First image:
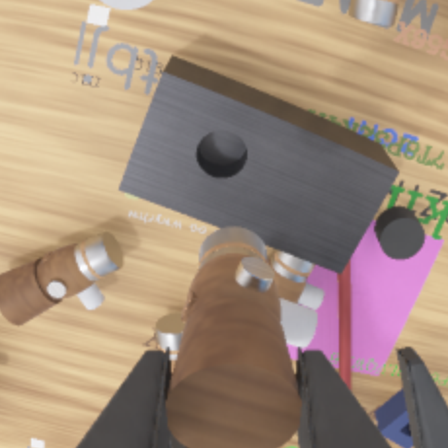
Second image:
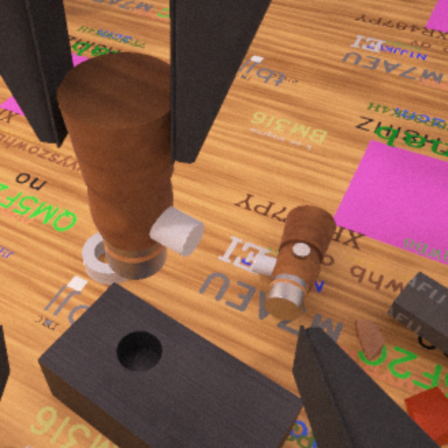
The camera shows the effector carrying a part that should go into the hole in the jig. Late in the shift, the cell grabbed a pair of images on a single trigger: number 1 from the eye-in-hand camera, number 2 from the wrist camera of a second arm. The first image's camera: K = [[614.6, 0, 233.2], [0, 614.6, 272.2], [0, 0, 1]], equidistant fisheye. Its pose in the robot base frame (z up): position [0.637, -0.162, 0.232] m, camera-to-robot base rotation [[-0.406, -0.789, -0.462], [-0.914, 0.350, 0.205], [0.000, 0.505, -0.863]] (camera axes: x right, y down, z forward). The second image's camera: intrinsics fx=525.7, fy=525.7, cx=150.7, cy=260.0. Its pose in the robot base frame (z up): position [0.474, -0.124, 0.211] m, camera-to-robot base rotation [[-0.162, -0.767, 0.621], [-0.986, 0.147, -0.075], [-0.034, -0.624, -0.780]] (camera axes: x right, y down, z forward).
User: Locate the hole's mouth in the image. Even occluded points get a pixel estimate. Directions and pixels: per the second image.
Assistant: [139, 350]
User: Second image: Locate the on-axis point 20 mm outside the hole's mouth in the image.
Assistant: [136, 323]
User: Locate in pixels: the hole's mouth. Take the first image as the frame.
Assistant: [221, 154]
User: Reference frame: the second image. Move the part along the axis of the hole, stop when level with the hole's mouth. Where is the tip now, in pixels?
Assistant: [146, 362]
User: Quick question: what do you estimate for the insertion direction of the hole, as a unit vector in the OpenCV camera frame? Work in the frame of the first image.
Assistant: [0.00, -0.51, 0.86]
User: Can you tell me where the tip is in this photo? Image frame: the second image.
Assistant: [136, 256]
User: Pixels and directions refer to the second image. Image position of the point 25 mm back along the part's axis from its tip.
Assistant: [130, 195]
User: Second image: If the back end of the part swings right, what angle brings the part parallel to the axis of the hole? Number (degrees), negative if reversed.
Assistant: 1
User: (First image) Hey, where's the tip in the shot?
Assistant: [233, 254]
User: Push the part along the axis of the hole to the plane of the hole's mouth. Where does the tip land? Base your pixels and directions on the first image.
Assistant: [233, 166]
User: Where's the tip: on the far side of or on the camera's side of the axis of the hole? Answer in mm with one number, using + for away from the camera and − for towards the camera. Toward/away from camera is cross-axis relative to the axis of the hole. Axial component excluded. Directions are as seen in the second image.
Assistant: -5
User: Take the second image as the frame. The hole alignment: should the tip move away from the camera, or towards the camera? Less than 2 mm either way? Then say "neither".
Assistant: Away
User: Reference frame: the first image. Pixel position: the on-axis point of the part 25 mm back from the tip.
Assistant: [233, 313]
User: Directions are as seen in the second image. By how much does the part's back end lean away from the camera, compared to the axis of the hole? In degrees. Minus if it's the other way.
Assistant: -2
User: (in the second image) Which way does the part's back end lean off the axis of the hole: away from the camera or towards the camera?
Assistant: Towards
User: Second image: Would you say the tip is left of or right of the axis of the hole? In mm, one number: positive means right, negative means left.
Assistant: 2
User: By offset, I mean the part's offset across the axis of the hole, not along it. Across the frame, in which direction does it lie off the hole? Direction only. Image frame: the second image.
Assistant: right
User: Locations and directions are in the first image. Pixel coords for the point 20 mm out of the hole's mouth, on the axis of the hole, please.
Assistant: [220, 175]
